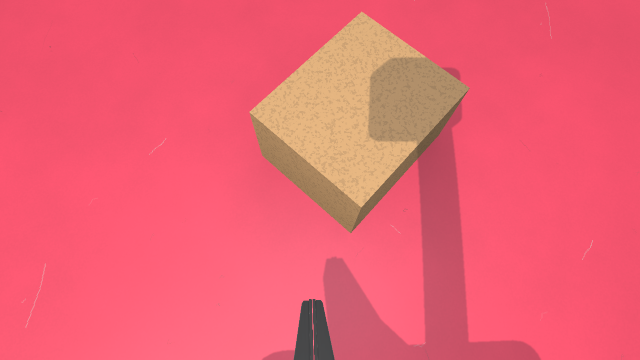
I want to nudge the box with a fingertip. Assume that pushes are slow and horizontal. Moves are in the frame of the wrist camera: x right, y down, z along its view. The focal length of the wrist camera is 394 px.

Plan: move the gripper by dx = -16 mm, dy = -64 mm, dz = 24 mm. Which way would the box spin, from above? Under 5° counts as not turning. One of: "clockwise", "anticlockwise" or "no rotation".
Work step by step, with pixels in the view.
The push goes from (312, 306) to (269, 111).
In the view, it goes mostly up.
The center of mass is at (356, 125). Projected to the push's height, it's at (359, 110).
The push's line passes left of the center of mass.
Pushing up, left of the center of mass, turns it clockwise.
Answer: clockwise

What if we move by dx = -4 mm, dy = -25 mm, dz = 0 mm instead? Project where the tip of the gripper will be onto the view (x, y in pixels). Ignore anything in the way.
(298, 227)

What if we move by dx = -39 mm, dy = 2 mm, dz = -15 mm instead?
(167, 331)
